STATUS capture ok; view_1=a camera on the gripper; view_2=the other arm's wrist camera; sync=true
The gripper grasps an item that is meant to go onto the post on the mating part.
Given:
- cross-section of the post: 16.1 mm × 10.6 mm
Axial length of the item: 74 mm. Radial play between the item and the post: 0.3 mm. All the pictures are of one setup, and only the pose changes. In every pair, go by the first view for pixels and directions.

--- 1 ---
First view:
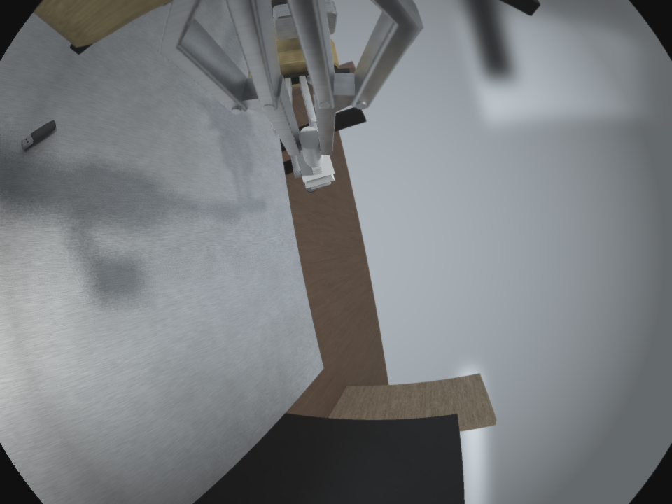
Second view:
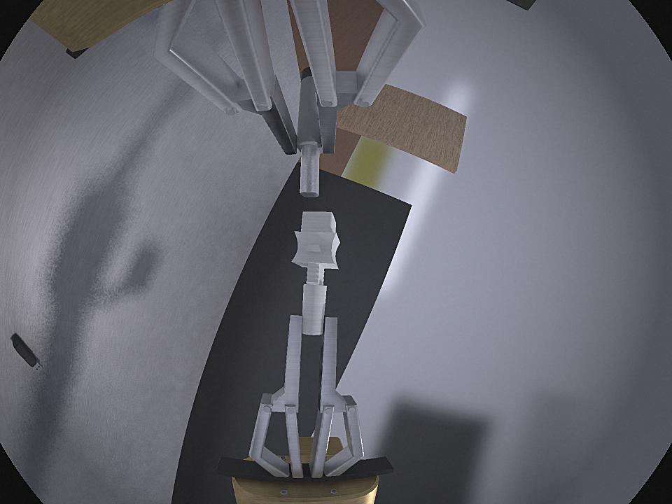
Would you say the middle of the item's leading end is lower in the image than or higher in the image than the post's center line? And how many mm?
6 mm lower
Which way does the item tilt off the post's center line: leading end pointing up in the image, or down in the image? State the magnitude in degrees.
9.4° down
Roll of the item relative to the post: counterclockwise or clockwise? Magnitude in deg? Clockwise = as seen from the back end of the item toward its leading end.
2.1° clockwise
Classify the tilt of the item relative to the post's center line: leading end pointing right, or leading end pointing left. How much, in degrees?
5.1° right
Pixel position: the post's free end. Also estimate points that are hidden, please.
[309, 171]
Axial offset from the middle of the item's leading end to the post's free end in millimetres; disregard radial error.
14 mm

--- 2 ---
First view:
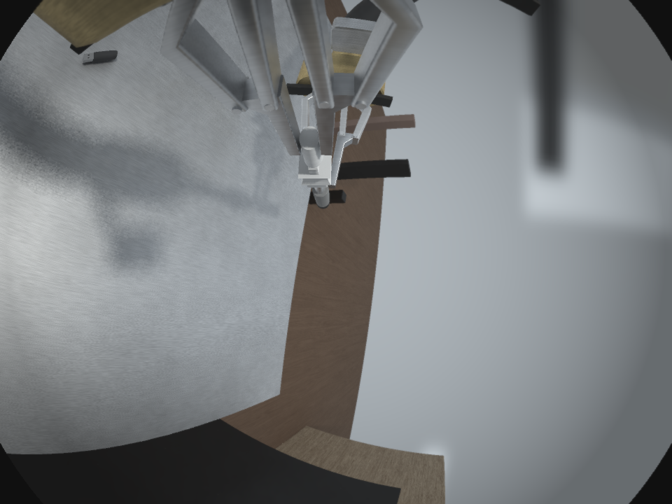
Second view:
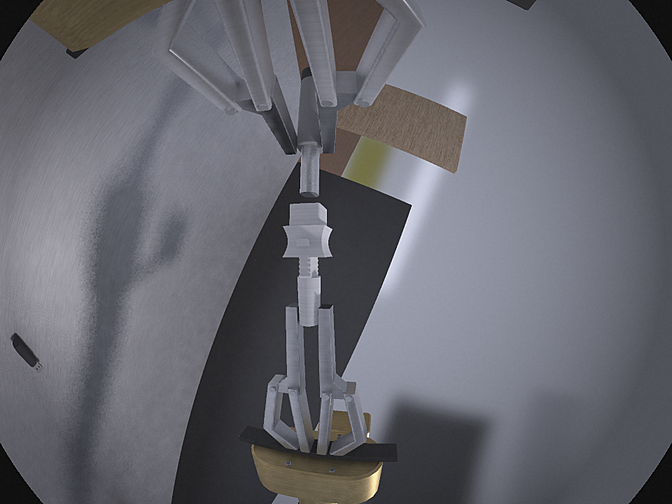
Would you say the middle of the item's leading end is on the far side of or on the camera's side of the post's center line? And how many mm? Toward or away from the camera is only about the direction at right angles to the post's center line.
0 mm
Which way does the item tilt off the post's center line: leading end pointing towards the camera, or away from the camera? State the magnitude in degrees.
0.0°
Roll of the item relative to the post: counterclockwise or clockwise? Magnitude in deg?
0.0°
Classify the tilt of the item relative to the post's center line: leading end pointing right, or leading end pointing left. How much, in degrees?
0.0°
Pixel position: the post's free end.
[318, 177]
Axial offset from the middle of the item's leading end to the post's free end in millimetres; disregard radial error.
8 mm
